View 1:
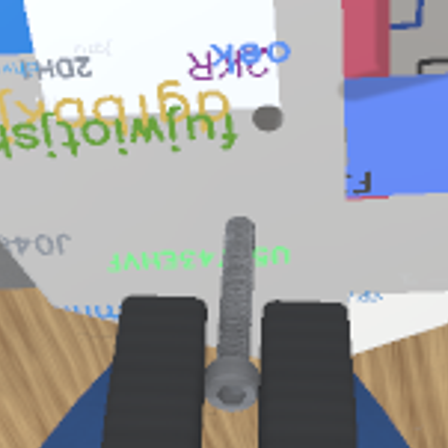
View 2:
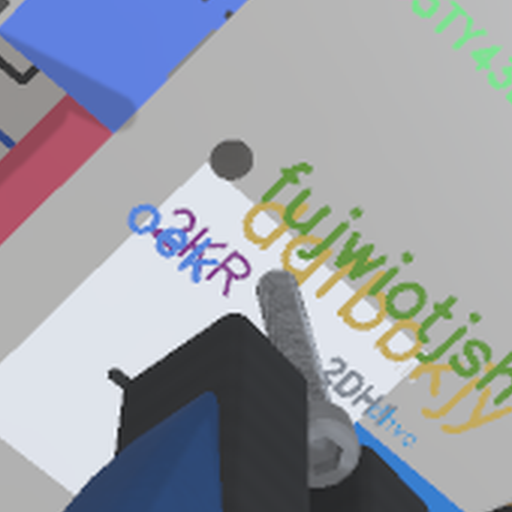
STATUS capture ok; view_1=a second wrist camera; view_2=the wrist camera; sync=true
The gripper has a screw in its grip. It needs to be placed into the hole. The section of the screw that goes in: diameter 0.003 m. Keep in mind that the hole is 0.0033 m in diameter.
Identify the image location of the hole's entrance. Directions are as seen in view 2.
(231, 159)
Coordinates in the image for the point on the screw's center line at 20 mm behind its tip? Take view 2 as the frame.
(315, 436)
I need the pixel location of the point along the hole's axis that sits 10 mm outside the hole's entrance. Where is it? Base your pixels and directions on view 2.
(244, 213)
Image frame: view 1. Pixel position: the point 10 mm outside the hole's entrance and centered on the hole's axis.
(266, 177)
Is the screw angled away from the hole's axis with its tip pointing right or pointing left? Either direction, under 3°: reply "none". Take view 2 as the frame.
none
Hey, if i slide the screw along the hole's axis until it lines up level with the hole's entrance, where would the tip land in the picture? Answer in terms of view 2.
(251, 183)
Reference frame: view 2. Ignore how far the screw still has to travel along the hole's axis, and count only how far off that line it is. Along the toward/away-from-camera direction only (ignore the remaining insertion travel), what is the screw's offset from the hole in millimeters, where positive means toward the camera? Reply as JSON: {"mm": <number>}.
{"mm": -2}
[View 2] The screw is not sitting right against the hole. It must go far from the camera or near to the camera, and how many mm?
Near to the camera, by 2 mm.
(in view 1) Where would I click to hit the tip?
(240, 227)
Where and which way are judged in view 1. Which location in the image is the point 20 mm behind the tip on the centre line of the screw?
(232, 376)
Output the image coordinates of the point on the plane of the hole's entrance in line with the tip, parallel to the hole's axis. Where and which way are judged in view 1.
(244, 116)
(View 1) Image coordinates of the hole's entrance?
(267, 118)
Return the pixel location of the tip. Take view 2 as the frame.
(277, 287)
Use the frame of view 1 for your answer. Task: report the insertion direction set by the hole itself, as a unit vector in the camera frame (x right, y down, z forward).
[0.04, -0.73, 0.68]
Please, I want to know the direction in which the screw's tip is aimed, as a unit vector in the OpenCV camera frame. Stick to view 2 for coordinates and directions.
[-0.14, -0.38, 0.92]
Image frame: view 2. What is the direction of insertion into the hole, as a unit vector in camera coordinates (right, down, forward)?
[-0.13, -0.37, 0.92]
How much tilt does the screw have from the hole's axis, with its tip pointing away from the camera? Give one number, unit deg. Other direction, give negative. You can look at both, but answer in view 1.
0
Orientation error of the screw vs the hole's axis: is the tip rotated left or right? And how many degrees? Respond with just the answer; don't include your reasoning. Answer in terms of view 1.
right, 1°
